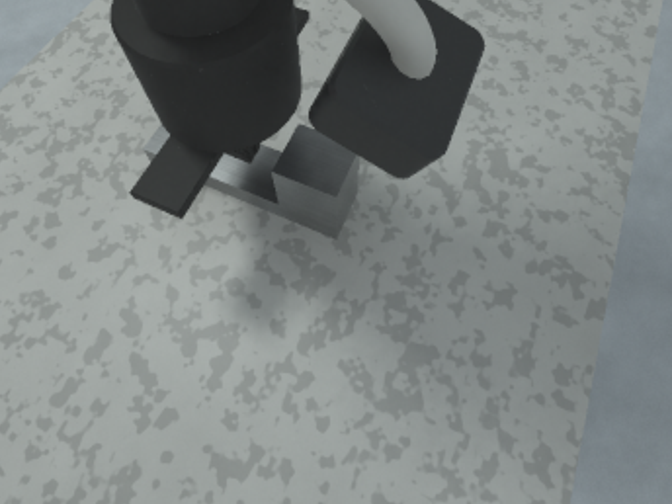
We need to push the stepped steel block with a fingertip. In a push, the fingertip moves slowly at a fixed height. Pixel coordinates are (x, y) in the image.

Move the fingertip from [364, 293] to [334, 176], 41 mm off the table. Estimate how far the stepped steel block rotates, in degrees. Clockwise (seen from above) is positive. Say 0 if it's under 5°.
-12

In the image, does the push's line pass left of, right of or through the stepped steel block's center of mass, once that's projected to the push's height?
Right of it

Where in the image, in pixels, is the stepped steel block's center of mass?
[274, 173]

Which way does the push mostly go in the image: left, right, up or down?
up
